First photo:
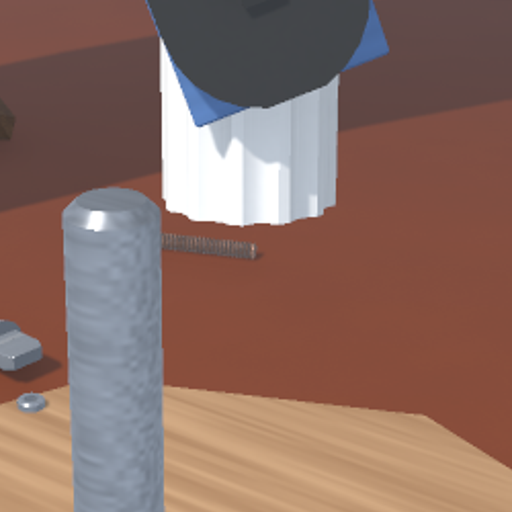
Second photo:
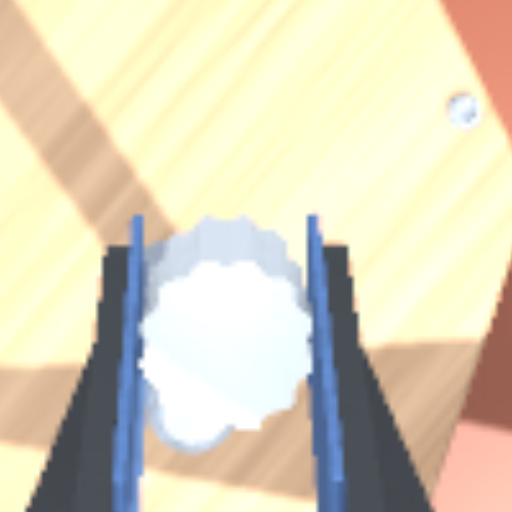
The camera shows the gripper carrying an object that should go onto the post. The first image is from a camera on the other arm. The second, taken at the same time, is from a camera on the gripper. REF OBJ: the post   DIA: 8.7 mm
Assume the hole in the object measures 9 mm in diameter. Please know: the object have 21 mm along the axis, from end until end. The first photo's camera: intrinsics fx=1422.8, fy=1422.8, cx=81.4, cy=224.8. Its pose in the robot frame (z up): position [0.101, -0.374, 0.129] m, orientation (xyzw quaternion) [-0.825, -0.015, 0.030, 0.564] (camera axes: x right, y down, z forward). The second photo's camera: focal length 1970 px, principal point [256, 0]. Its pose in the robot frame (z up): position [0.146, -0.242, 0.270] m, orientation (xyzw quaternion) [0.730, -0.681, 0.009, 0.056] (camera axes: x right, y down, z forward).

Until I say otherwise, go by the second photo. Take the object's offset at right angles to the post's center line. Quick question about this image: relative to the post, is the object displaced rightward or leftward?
It's displaced rightward.
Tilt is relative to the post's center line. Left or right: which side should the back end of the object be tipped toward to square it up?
Right
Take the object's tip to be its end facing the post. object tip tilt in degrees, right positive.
4.1
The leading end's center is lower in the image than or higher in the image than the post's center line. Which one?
Higher
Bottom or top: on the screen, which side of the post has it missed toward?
top
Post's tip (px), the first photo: [111, 199]
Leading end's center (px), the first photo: [248, 200]
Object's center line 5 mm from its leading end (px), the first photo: [248, 144]
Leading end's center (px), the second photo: [226, 290]
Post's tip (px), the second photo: [194, 411]
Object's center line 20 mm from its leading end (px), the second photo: [227, 341]
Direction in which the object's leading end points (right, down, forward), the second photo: [-0.02, -0.07, 1.00]
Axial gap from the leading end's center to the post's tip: 1 mm
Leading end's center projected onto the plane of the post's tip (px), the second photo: [226, 289]
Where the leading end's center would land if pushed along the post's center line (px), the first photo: [248, 207]
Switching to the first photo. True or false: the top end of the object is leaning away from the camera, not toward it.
True
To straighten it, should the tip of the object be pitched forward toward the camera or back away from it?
The tip should be pitched back away from the camera.
